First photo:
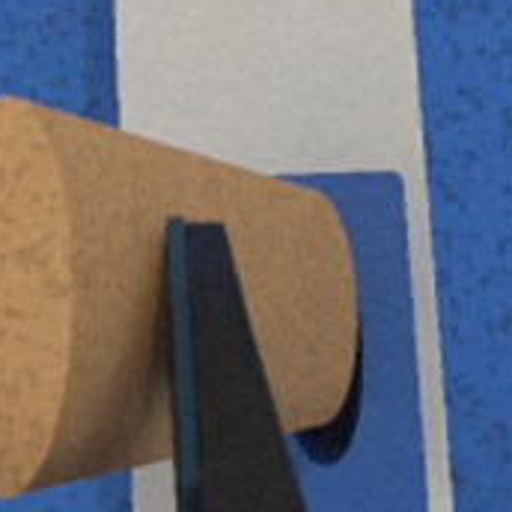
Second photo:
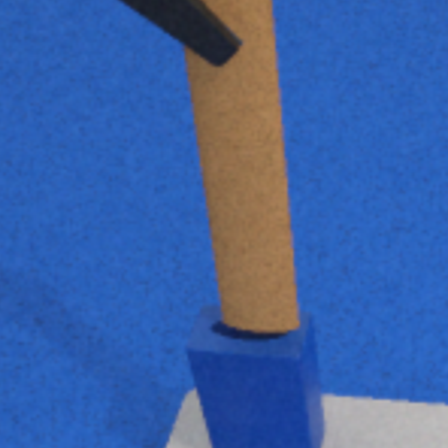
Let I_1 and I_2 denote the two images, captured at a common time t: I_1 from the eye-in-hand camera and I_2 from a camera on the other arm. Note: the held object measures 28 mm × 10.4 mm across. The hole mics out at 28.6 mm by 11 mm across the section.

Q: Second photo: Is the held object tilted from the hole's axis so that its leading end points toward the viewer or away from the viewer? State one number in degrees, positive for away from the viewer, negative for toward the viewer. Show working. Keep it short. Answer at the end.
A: If it were straight, the held object would be seen about 48° from end-on
It's seen about 57° from end-on
Its tail end leans 57 - 48 = 9° away from the viewer, so its leading end points toward the viewer
=> -9
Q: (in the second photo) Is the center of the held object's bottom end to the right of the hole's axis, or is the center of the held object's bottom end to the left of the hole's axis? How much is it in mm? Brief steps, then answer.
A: Leading end at (261, 323), hole at (249, 329)
Gap along the axis ≈ 3.5 mm
Pushed straight in, it lands at (262, 330)
Its miss has a component of 12.5 px to the right
Scale that way ≈ 2.81 px/mm
Offset = 12.5 / 2.81 = 4.4 mm
=> 4.4 mm right
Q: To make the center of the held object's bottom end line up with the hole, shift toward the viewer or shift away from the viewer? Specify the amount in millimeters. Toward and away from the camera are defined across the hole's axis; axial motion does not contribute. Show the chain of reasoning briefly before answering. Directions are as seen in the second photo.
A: Leading end at (261, 323), hole at (249, 329)
Gap along the axis ≈ 3.5 mm
Pushed straight in, it lands at (262, 330)
Its miss has a component of 2.8 px toward the viewer
Scale that way ≈ 1.89 px/mm
Offset = 2.8 / 1.89 = 1.5 mm
=> 1.5 mm away
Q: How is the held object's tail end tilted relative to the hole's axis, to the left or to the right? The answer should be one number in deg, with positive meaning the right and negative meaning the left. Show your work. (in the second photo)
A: Leading end at (261, 323)
50 mm back along its center line: (246, 192)
If it were straight, that would be at (240, 206)
The difference has a component of 7.9 px to the right
At about 3.15 px/mm, that's 7.9 / 3.15 = 2.5 mm
Its tail end leans asin(2.5 / 50) = 3° that way, so its leading end points to the left
=> 3
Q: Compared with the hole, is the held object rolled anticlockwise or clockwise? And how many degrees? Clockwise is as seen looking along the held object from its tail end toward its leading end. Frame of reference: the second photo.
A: 2 degrees clockwise
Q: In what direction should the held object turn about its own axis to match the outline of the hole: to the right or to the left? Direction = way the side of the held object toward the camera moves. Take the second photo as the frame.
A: Right
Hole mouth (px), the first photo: (318, 345)
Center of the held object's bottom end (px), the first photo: (315, 305)
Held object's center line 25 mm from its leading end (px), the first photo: (275, 303)
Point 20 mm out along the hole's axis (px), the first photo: (317, 343)
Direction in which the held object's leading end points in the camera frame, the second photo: [0.02, 0.80, 0.61]
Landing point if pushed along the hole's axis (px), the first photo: (315, 306)
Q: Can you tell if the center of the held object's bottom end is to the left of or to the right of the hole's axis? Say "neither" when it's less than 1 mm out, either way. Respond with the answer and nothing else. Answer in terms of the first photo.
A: neither
